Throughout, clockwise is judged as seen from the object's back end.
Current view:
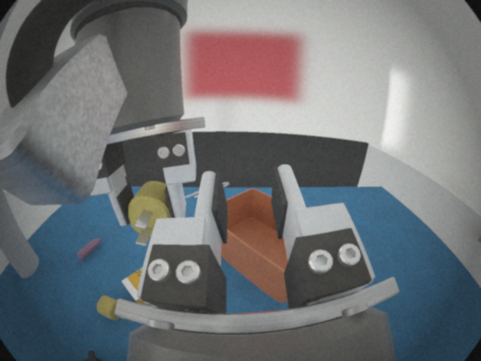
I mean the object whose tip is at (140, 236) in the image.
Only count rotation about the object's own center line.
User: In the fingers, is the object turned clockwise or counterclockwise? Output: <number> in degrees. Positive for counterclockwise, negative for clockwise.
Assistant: 19.7
